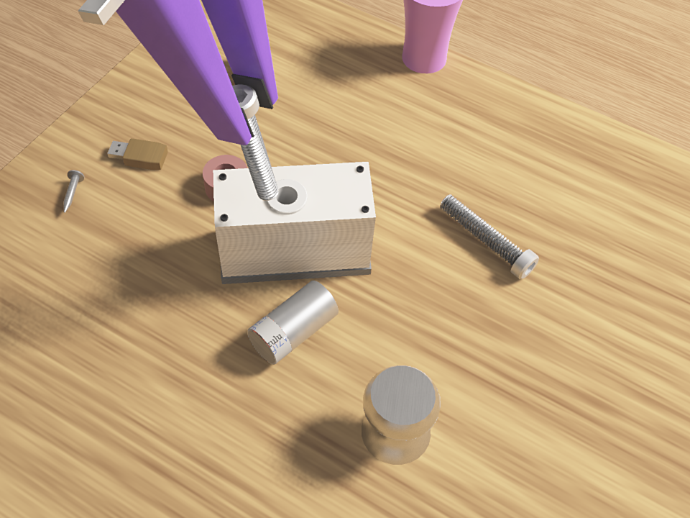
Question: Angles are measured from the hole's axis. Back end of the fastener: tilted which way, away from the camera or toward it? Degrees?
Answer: Away from the camera, 7°
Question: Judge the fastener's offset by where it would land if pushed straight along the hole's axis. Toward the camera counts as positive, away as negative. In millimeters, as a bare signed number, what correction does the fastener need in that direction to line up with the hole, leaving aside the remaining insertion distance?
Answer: -13.8
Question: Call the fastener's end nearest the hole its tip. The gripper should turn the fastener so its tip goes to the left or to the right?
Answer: So the tip goes to the left.
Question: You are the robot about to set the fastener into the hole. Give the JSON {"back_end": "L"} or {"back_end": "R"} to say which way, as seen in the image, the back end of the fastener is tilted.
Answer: {"back_end": "L"}
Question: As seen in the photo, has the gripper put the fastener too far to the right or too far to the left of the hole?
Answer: It has put it too far to the left.
